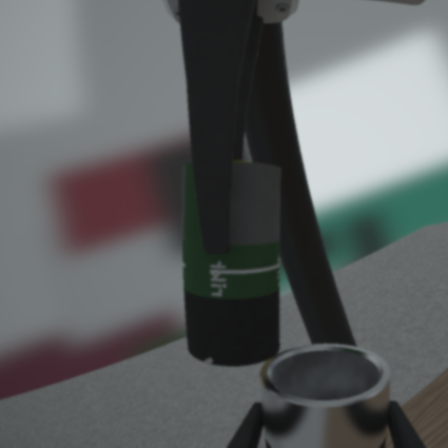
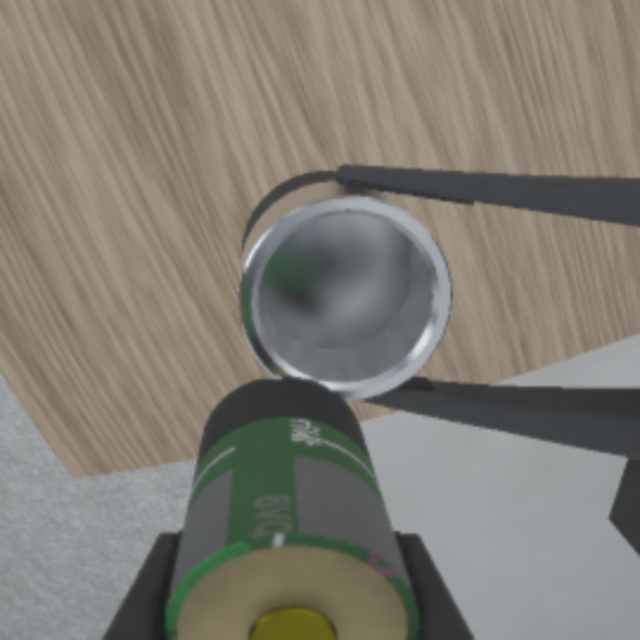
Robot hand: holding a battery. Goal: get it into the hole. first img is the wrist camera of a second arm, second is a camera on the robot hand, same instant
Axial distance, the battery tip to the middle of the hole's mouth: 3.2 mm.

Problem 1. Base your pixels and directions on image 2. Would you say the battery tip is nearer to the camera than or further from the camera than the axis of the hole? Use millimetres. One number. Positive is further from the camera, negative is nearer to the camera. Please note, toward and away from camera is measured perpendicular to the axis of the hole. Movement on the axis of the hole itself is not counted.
21.3
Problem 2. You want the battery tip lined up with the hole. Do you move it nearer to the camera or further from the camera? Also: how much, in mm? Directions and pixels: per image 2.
21.3 mm nearer
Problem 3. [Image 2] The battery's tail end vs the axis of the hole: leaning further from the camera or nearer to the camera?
nearer
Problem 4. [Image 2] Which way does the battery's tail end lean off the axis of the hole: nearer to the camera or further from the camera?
nearer
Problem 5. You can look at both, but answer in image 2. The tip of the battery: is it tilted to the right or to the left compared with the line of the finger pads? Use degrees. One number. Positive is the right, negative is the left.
-1.7
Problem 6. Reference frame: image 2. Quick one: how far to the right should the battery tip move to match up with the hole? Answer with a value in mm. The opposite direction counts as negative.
15.0
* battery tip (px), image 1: (233, 347)
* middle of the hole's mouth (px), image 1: (325, 369)
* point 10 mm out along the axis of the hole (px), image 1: (325, 335)
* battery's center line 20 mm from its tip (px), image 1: (231, 279)
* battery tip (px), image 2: (282, 449)
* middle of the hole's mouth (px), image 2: (347, 302)
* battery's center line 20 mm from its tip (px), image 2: (285, 506)
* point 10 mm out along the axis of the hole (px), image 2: (355, 320)
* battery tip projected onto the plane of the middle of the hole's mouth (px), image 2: (281, 440)
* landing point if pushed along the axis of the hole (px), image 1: (234, 357)
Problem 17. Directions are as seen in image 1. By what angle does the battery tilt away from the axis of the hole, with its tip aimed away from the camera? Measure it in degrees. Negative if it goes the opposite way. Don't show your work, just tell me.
-1.2
